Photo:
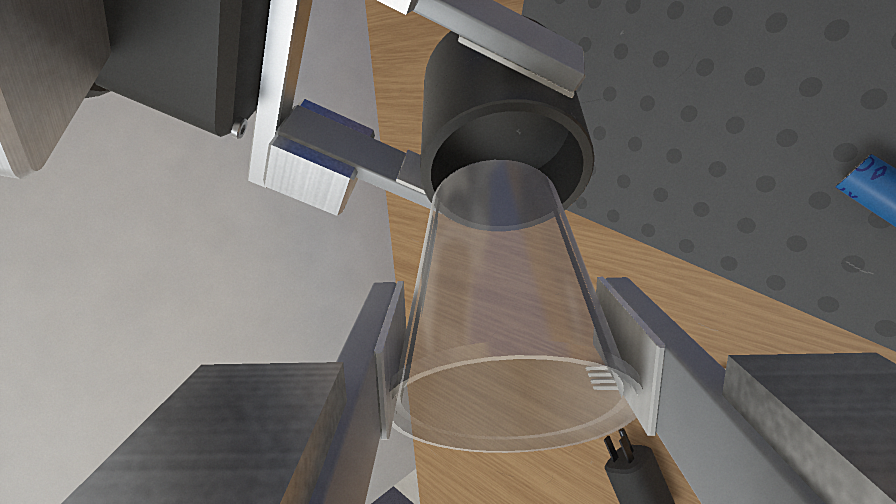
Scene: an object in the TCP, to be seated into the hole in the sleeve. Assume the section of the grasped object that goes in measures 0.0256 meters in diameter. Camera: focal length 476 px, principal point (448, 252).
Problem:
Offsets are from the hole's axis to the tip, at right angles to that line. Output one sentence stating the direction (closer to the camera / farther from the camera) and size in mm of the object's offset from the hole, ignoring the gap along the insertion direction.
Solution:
The object is 3.2 mm closer to the camera.
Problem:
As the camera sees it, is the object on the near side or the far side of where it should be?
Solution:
the near side
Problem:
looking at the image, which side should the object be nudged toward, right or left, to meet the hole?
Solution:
right
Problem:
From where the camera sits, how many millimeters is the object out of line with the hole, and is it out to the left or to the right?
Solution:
3.3 mm, to the left
